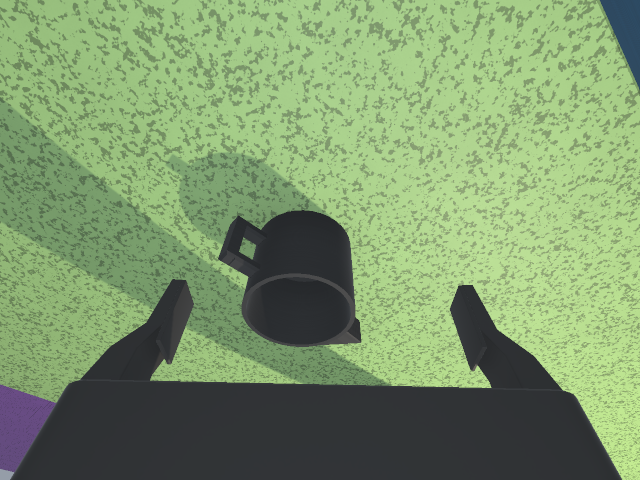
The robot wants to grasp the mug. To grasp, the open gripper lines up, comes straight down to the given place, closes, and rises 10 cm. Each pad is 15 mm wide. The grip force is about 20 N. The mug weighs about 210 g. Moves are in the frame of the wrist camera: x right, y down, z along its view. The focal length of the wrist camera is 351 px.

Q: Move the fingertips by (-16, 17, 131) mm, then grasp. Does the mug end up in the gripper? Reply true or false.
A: true

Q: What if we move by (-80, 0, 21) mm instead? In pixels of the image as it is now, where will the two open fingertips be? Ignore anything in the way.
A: (39, 285) and (267, 289)

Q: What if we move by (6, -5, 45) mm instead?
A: (231, 269) and (432, 273)

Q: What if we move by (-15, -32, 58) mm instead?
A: (201, 221) and (389, 224)

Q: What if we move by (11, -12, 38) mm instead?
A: (238, 258) and (447, 262)

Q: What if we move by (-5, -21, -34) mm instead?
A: (135, 241) and (480, 247)

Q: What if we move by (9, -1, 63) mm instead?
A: (244, 274) and (428, 277)

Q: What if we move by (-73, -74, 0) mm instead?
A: (15, 114) and (277, 118)
